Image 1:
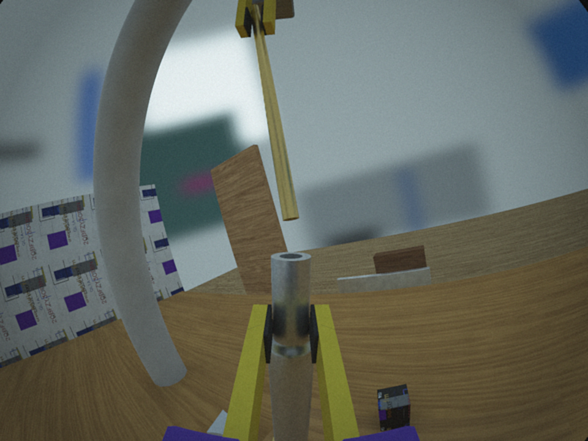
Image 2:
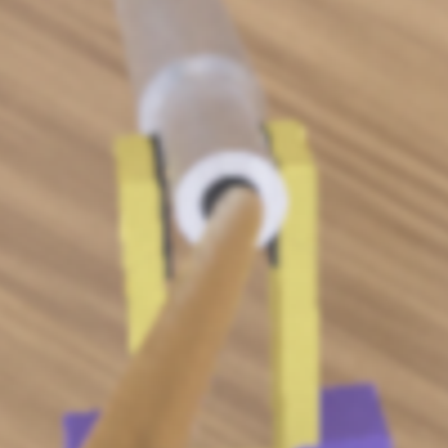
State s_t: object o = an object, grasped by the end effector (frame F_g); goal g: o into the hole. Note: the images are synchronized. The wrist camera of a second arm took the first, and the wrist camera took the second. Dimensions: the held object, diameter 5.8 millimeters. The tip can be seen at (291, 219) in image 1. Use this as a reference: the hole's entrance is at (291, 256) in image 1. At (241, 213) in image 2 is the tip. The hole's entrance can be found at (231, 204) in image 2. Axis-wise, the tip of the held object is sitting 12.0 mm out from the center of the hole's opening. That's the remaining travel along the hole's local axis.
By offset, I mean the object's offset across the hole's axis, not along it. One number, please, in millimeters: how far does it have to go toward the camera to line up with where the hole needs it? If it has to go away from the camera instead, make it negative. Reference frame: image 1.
+3.6 mm

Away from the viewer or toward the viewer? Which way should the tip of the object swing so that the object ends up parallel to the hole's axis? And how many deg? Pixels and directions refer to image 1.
Away, 13 degrees

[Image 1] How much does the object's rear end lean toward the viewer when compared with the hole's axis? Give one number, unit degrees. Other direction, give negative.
-13

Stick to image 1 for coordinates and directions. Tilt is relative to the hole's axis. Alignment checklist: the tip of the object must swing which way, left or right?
left

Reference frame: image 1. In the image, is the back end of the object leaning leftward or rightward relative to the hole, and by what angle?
Leftward, 10°
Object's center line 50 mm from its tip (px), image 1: (270, 102)
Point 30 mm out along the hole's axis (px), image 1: (291, 164)
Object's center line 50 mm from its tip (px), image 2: (201, 304)
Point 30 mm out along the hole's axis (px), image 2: (263, 307)
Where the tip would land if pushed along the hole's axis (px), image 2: (229, 176)
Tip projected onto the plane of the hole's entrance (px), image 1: (291, 253)
